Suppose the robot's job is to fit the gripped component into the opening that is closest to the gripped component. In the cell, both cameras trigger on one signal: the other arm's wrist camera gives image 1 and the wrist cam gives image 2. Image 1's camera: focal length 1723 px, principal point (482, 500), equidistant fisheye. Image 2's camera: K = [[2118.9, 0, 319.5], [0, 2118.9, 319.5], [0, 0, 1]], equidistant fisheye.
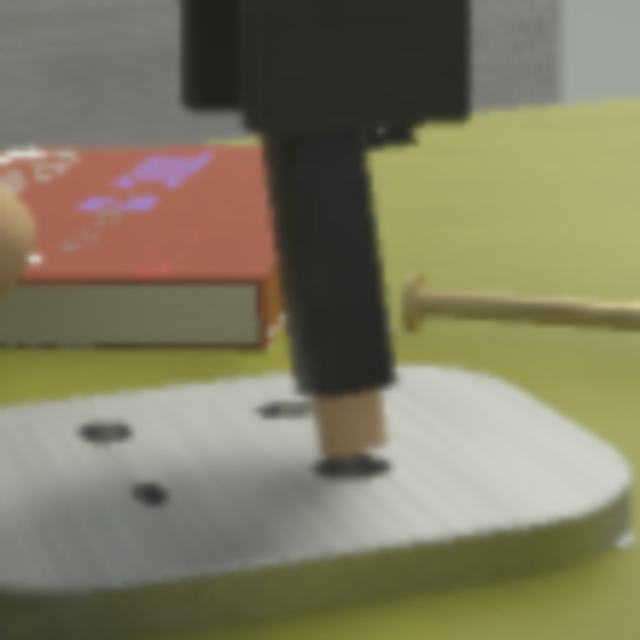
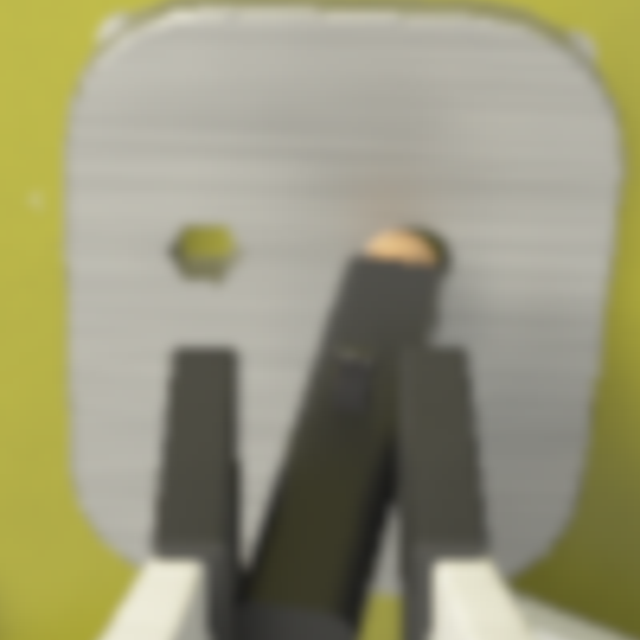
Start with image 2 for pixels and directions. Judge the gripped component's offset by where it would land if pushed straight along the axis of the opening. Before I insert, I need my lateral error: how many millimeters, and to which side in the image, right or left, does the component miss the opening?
1.1 mm, left
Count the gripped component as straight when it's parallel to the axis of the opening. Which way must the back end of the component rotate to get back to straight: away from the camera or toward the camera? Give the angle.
Toward the camera, 2°
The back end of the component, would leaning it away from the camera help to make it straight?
No
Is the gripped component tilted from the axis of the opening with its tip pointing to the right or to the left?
right
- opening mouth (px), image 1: (352, 467)
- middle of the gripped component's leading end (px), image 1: (354, 448)
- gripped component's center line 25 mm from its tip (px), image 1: (317, 173)
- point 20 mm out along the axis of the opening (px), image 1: (348, 248)
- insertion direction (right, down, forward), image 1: [0.00, 0.94, 0.34]
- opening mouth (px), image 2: (413, 260)
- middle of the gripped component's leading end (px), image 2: (401, 261)
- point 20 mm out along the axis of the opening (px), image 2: (422, 380)
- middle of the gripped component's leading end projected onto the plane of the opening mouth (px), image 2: (400, 254)
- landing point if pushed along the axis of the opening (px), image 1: (354, 462)
